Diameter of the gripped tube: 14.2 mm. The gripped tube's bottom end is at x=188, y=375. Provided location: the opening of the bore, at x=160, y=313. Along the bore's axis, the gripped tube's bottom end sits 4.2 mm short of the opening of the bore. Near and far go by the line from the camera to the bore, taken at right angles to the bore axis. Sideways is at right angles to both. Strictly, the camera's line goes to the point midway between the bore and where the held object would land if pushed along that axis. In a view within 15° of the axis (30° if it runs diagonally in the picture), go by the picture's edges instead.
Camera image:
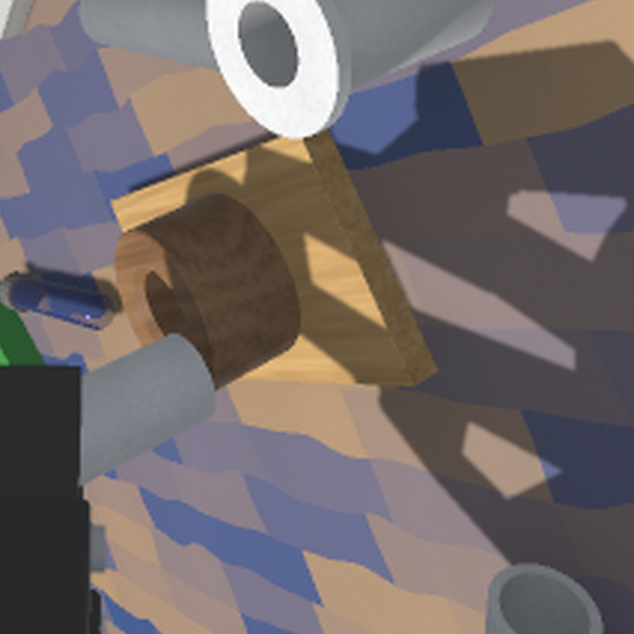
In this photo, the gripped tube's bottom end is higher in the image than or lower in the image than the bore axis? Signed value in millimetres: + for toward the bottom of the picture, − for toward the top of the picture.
10.9

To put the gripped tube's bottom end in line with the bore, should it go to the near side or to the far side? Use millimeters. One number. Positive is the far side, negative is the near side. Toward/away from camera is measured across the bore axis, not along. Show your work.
Tip at x=188, y=375, bore at x=160, y=313
Gap along the axis ≈ 4.2 mm
Pushed straight in, it lands at x=209, y=364
Its miss has a component of 20.9 px to the near side
Scale that way ≈ 2.38 px/mm
Offset = 20.9 / 2.38 = 8.8 mm
Final answer: 8.8

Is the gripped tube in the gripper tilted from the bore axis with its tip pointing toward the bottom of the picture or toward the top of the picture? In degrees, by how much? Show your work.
Tip at x=188, y=375
20 mm back along its center line: x=84, y=428
If it were straight, that would be at x=84, y=432
The difference has a component of 4.2 px toward the top of the picture
At about 6.92 px/mm, that's 4.2 / 6.92 = 0.6 mm
Its rear end leans asin(0.6 / 20) = 2° that way, so its tip points toward the bottom of the picture
Final answer: 2° down

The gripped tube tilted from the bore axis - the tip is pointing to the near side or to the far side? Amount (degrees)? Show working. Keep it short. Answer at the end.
Tip at x=188, y=375
20 mm back along its center line: x=84, y=428
If it were straight, that would be at x=84, y=432
The difference has a component of 2.0 px to the near side
At about 1.92 px/mm, that's 2.0 / 1.92 = 1.0 mm
Its rear end leans asin(1.0 / 20) = 3° that way, so its tip points to the far side
Final answer: 3° to the far side
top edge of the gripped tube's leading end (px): x=169, y=334
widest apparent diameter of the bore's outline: 86 px
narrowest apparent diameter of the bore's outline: 33 px
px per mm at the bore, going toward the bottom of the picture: 5.9
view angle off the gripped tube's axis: 64°
